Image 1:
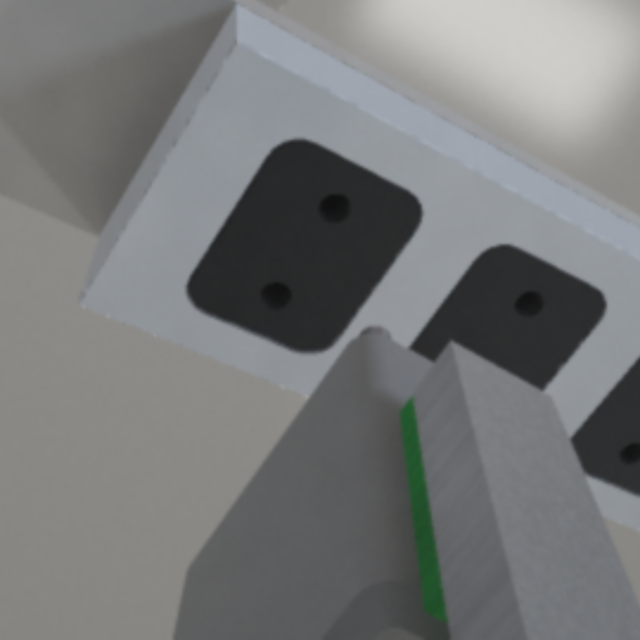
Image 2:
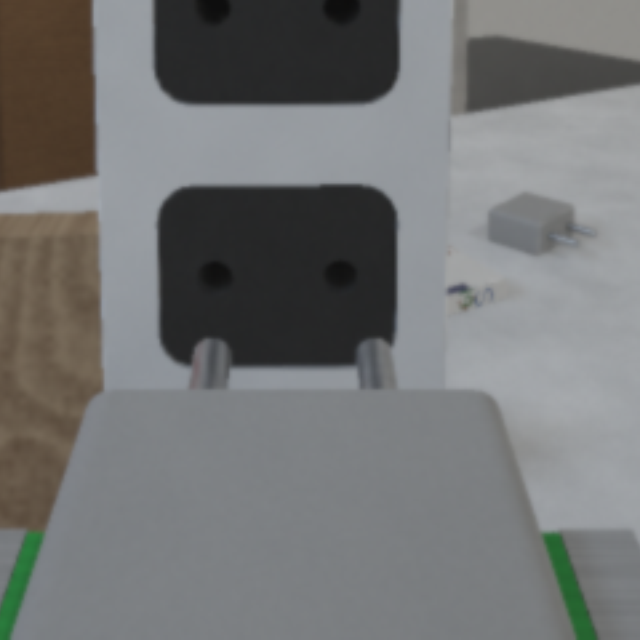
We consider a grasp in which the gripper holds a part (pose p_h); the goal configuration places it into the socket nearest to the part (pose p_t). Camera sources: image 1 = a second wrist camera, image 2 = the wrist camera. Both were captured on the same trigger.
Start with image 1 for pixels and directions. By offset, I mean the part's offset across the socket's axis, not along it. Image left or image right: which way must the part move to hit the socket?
Image left

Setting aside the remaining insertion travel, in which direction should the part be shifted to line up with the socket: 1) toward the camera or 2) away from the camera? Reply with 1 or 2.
1

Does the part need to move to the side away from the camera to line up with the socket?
No

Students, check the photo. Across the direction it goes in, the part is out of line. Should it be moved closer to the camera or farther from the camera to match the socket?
Closer

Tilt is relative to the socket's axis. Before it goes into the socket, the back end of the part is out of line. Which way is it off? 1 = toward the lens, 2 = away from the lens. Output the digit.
1

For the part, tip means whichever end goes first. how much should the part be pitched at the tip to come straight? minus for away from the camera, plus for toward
+6°

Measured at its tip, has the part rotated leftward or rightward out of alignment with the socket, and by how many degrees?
Rightward, 6°
